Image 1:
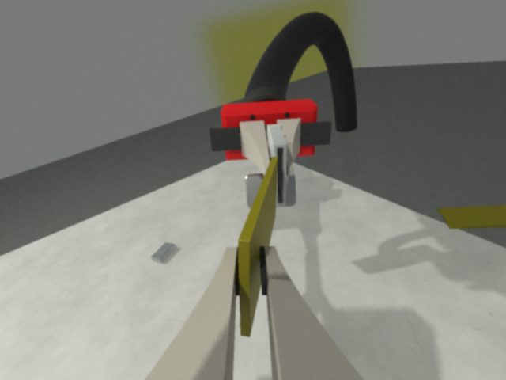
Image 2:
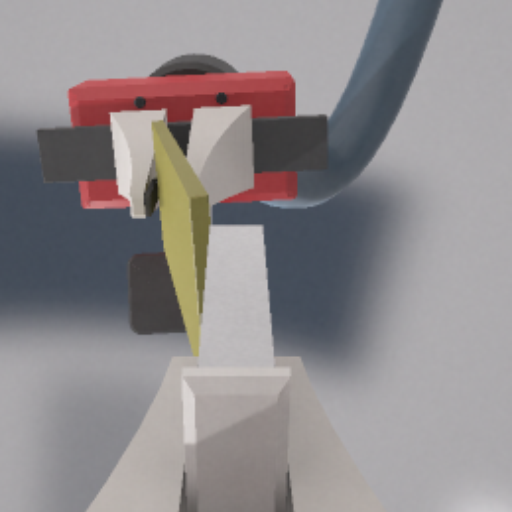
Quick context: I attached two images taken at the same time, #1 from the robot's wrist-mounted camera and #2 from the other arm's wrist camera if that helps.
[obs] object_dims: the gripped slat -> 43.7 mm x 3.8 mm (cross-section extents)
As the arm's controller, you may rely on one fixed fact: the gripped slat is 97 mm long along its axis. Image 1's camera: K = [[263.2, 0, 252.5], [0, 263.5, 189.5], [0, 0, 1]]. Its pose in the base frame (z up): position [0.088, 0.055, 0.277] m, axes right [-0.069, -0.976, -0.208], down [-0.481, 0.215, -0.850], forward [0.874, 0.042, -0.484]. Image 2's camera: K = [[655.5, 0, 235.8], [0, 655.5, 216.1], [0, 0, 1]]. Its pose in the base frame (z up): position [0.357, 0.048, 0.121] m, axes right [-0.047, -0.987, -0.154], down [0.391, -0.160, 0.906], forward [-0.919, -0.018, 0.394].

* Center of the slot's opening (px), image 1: (280,176)
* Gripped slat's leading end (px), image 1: (273,187)
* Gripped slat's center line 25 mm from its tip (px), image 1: (269,203)
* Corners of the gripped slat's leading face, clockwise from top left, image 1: (272,156), (278,156), (275,216), (270,215)
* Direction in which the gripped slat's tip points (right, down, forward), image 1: [0.18, -0.39, 0.90]
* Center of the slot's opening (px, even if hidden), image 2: (236,344)
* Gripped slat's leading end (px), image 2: (207,302)
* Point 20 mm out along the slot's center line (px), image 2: (236,289)
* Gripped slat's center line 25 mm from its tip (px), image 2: (190,259)
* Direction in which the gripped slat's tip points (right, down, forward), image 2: [0.19, 0.28, -0.94]
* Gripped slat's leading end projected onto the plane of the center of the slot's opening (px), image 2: (204,335)
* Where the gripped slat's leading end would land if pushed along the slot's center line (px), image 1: (272,180)
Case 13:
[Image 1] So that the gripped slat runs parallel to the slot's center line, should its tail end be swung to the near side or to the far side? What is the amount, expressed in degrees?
9.0° to the far side
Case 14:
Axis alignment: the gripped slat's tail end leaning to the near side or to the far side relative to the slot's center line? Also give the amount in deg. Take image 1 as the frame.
9.0° to the near side
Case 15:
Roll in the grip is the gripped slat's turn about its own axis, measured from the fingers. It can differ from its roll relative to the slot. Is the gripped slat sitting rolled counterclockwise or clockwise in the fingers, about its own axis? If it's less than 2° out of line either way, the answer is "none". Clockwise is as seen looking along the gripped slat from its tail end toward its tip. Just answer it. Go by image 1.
none
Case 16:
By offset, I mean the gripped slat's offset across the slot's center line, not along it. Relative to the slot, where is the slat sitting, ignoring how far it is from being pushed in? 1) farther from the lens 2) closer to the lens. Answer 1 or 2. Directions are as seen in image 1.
1
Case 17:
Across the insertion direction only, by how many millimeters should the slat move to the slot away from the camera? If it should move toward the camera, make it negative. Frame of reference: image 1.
-1.1 mm
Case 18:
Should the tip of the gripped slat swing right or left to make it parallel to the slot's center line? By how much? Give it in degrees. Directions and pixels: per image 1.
9.8° left
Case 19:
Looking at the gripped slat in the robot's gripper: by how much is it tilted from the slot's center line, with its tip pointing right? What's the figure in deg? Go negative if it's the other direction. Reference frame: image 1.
9.8
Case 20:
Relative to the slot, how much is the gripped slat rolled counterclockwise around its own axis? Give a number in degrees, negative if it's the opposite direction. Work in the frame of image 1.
-2.8
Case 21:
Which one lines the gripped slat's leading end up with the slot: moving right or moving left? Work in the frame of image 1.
Right
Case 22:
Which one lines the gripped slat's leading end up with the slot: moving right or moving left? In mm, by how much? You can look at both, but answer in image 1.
6.0 mm right
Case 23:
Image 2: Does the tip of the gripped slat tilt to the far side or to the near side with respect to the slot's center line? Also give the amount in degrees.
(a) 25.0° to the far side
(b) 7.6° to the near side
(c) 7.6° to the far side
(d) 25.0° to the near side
b
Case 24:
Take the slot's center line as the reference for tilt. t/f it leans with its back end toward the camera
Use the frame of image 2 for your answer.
false
